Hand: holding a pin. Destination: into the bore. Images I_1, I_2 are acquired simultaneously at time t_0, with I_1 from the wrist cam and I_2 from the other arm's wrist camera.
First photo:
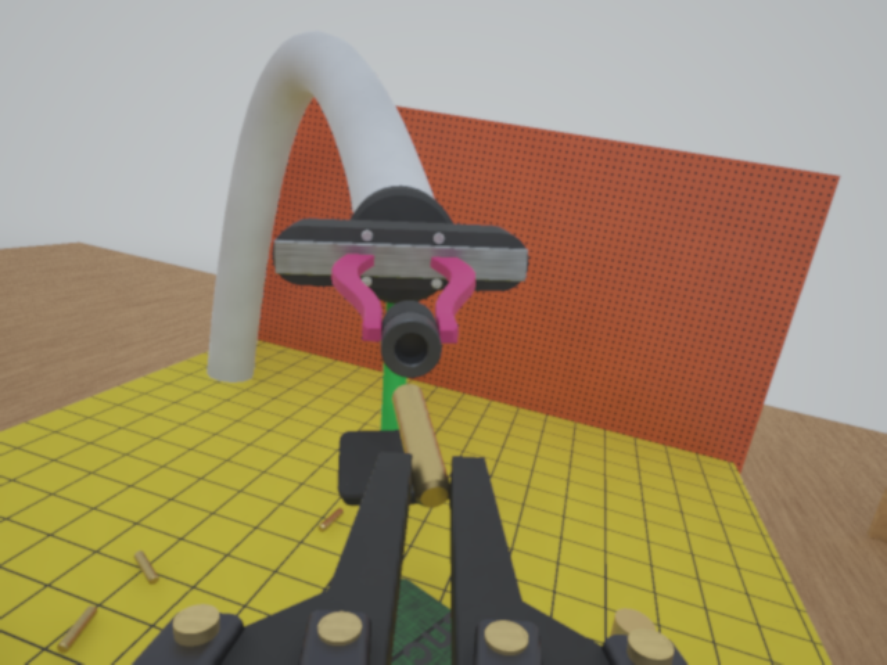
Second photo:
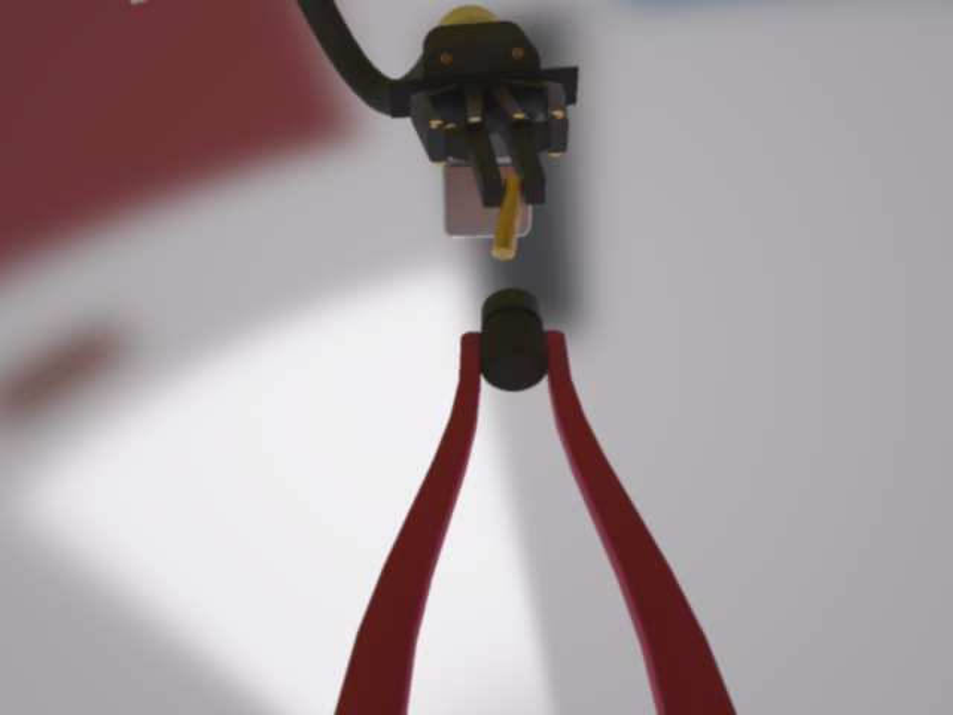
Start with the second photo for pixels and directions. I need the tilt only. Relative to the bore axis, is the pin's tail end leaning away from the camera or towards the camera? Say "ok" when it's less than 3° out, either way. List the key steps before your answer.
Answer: Tip at (503, 253)
30 mm back along its center line: (513, 186)
If it were straight, that would be at (501, 205)
The difference has a component of 19.1 px towards the camera
At about 2.76 px/mm, that's 19.1 / 2.76 = 6.9 mm
Its tail end leans asin(6.9 / 30) = 13° that way, so its tip points away from the camera
Answer: Towards
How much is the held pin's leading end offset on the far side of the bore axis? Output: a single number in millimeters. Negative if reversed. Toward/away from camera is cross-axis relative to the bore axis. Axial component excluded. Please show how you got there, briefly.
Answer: The second photo: tip at (503, 253), bore at (511, 311)
The first photo: tip at (407, 394), bore at (411, 349)
Let g be the gap along the axis, d the offset away from the second photo's camera, and s the offset to the right in the second photo
s ≈ -1.5 mm
In the second photo it looks 17.4 mm out along the axis: 0.63 g - 0.78 d - 0.01 s = 17.4
In the first photo it looks 10.1 mm out along the axis: 0.31 g - 0.94 d + 0.17 s = 10.1
Solving: g = 23.6 mm, d = -3.2 mm
Answer: -3.2
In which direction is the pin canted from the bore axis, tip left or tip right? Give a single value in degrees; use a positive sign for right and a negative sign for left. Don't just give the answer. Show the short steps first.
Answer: Tip at (503, 253)
30 mm back along its center line: (513, 186)
If it were straight, that would be at (501, 205)
The difference has a component of 13.6 px right
At about 3.01 px/mm, that's 13.6 / 3.01 = 4.5 mm
Its tail end leans asin(4.5 / 30) = 9° that way, so its tip points left
Answer: -9
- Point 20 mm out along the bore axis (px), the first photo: (414, 375)
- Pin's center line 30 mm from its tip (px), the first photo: (432, 487)
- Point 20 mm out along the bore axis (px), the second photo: (508, 269)
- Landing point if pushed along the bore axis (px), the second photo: (505, 302)
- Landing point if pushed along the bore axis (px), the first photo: (404, 361)
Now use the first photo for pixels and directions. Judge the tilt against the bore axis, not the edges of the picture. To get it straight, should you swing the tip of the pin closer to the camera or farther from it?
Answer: farther
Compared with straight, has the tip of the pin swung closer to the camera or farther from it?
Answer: closer
